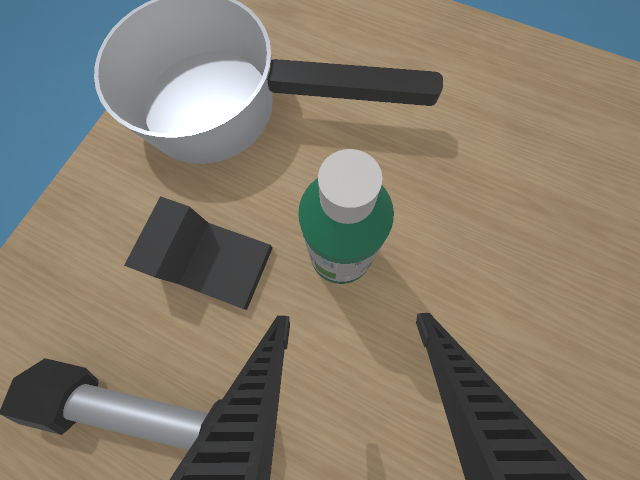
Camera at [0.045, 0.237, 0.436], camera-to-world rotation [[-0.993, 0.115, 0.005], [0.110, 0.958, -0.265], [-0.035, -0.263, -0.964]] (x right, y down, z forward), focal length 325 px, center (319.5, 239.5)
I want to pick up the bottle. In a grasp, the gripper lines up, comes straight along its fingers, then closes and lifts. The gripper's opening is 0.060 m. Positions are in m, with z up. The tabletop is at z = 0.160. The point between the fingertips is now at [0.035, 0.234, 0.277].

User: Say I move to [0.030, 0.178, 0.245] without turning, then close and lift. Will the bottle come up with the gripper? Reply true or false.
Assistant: true

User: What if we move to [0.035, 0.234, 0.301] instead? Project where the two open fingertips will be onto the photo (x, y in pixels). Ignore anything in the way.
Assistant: [282, 318] and [431, 316]

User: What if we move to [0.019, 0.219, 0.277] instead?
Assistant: [317, 284] and [441, 282]

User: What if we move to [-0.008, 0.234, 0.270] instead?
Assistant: [376, 310] and [499, 308]

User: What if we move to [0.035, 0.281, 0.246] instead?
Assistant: [304, 413] and [418, 412]

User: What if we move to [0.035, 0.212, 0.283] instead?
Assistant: [284, 272] and [410, 269]

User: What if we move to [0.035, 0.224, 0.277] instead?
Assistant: [288, 299] and [412, 297]

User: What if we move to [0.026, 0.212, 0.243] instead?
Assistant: [308, 283] and [409, 280]

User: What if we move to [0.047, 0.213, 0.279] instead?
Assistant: [260, 280] and [384, 277]
